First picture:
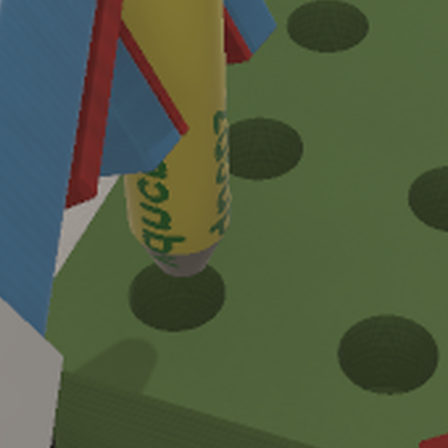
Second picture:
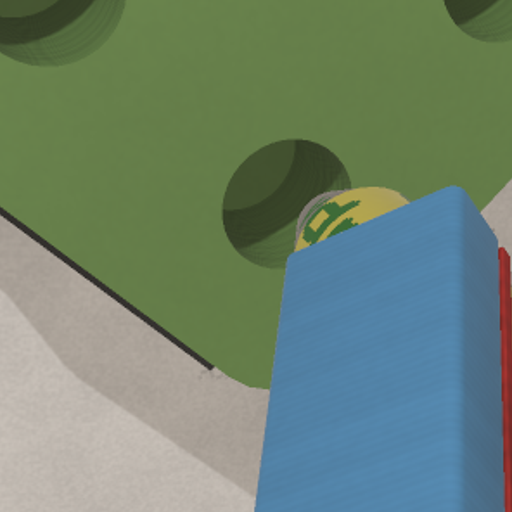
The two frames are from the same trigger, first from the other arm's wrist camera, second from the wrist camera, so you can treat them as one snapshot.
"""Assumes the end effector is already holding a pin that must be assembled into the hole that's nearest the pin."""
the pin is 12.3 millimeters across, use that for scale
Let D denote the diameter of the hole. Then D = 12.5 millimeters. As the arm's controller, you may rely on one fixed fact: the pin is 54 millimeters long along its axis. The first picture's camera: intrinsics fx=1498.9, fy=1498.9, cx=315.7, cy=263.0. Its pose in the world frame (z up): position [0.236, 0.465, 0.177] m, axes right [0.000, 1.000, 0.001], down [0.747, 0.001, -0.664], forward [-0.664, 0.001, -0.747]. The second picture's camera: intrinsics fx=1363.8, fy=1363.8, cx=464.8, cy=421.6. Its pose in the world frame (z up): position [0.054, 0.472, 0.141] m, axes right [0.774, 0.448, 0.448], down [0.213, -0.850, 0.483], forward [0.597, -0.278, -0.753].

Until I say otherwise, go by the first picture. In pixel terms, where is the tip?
(182, 258)
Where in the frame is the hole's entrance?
(176, 293)
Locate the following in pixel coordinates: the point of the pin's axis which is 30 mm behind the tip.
(168, 71)
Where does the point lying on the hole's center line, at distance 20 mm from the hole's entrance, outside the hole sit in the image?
(165, 183)
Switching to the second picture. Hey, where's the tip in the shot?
(331, 226)
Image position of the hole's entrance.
(288, 205)
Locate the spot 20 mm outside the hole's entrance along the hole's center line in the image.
(376, 296)
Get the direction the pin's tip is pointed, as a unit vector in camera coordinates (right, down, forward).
[-0.44, -0.47, 0.77]
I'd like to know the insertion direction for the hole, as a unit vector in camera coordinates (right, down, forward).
[-0.45, -0.48, 0.75]
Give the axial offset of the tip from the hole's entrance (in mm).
7.5 mm
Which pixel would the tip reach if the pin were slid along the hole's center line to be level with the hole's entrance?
(300, 195)
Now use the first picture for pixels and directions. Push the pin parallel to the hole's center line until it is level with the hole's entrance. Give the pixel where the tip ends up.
(186, 297)
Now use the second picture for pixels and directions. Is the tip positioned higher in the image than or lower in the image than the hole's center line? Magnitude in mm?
Higher, 0.8 mm
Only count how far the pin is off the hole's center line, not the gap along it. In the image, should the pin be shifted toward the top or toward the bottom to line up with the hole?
Toward the bottom
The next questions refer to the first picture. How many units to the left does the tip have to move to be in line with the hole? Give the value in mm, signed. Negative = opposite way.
+1.2
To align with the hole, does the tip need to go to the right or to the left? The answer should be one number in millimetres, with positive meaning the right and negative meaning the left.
-1.2
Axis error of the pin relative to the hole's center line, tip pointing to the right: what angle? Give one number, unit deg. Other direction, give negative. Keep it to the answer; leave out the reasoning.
-1
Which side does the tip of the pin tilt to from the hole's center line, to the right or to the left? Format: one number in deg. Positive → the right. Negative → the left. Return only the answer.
-1
